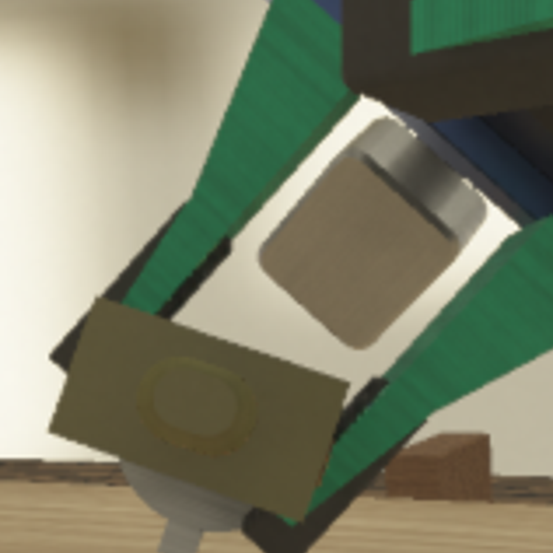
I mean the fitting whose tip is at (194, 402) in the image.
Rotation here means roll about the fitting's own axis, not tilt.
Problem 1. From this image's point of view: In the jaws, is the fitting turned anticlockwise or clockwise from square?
Anticlockwise
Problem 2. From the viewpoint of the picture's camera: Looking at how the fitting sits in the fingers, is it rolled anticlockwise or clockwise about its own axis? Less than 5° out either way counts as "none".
Anticlockwise
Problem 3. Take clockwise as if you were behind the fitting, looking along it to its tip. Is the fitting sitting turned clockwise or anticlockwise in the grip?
Clockwise
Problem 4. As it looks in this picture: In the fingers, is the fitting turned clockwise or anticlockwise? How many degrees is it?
Anticlockwise, 23°
